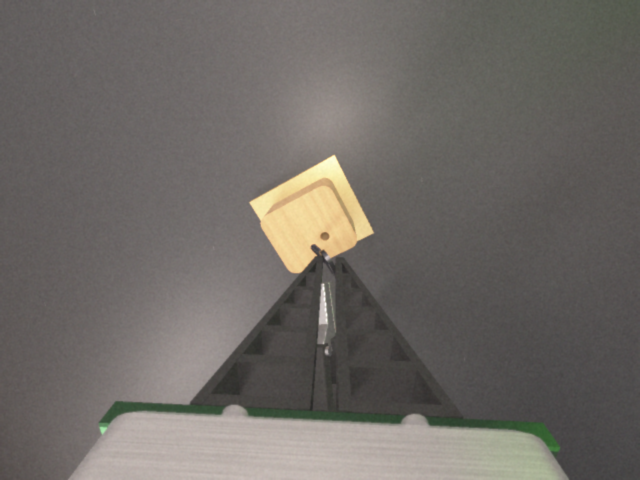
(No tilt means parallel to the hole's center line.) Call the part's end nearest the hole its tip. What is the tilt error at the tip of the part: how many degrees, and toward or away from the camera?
7° away from the camera
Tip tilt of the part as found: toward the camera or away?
As found, the tip is tilted 7° away from the camera.
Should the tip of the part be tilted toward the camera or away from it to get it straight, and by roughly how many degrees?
Toward the camera, 7°
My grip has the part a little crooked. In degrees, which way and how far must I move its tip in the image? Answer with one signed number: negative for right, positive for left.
-18°
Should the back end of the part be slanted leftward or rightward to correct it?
It should be slanted leftward.
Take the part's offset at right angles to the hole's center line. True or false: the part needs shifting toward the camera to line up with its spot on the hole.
True
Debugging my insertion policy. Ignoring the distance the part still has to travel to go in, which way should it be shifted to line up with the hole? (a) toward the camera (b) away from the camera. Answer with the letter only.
a
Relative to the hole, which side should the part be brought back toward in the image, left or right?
Right
